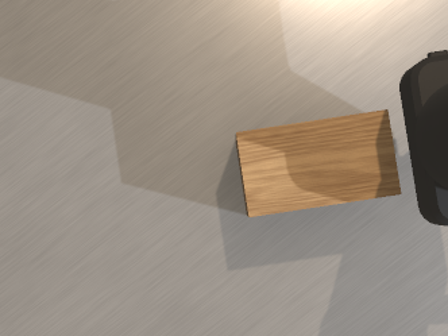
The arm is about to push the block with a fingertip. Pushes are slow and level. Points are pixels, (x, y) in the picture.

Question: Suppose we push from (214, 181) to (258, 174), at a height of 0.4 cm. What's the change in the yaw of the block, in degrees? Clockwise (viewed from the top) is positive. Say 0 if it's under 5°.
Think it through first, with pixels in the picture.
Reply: In the picture, it goes mostly right.
The center of mass is at (312, 165). Projected to the push's height, it's at (308, 167).
The push's line passes through the center of mass.
Pushing right, through the center of mass, slides it with almost no turn.
Answer: 0
